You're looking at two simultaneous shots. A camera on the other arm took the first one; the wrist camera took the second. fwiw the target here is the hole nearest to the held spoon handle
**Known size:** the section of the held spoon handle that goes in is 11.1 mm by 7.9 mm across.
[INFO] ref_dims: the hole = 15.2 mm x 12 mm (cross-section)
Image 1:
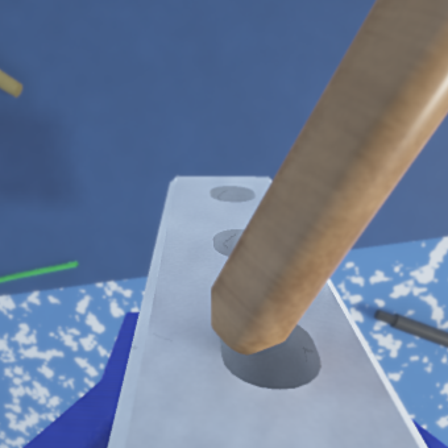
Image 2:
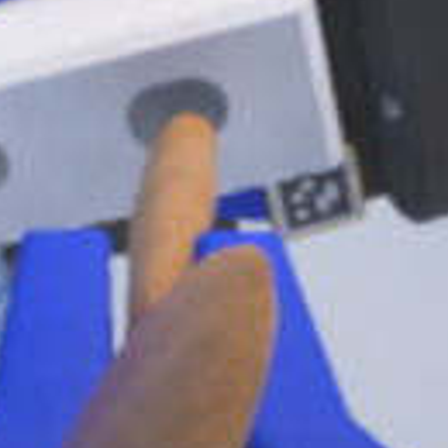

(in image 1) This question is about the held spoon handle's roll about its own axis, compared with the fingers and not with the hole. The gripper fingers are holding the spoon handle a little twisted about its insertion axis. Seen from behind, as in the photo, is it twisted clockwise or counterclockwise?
Clockwise
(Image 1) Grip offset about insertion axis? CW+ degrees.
+33°
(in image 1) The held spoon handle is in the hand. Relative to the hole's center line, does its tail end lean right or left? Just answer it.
Right
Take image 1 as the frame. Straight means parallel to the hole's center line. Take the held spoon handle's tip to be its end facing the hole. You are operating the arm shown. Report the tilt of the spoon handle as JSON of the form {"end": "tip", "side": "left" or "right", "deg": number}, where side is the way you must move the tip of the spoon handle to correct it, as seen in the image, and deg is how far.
{"end": "tip", "side": "right", "deg": 25}
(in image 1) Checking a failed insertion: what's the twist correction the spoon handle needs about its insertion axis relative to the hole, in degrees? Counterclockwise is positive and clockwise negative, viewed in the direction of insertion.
-42°
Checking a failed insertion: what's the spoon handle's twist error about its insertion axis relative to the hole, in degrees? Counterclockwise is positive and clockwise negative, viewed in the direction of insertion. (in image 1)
42°
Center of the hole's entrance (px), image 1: [268, 347]
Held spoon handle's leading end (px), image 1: [232, 335]
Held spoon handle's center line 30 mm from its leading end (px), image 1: [381, 103]
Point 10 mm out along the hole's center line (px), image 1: [276, 277]
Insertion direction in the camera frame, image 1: [0.00, 0.89, 0.46]
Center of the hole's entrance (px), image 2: [177, 114]
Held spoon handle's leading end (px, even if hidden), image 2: [182, 145]
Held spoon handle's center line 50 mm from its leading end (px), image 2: [169, 230]
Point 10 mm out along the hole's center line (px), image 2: [182, 153]
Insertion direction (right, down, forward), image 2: [0.03, -0.56, 0.83]
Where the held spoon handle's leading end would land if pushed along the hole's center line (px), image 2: [182, 139]
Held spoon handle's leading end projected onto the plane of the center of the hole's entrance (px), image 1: [231, 345]
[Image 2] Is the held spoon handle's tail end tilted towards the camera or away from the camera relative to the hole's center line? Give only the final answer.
Towards
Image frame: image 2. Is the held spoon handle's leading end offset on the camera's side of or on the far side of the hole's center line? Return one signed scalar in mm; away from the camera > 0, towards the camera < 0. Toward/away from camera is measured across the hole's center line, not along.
5
